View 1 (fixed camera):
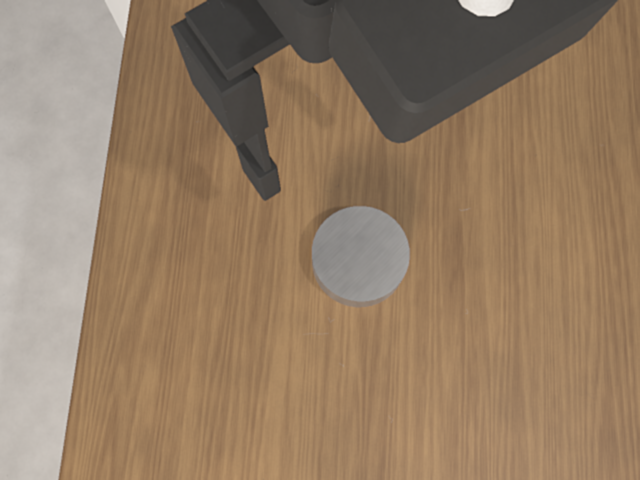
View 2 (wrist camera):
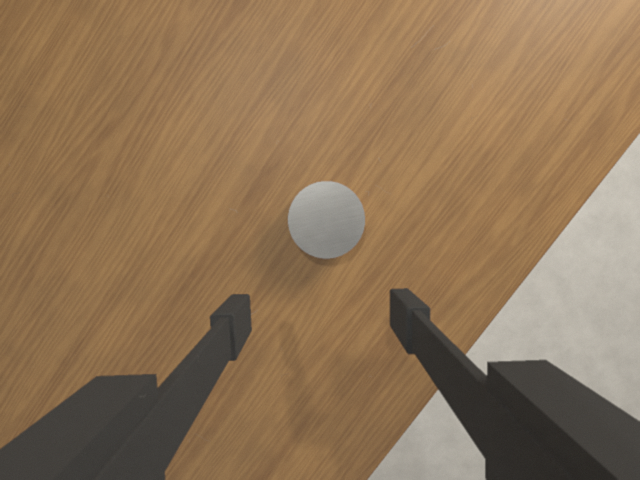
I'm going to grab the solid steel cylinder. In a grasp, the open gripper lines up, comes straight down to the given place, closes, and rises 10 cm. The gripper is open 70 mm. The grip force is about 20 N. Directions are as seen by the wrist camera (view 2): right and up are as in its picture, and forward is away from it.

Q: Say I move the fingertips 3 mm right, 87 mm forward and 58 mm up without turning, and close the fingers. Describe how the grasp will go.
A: It's held firmly, and lifts cleanly.

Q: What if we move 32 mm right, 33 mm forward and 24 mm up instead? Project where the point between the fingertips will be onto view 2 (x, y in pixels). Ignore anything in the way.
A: [373, 259]

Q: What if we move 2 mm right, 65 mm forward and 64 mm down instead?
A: [322, 379]
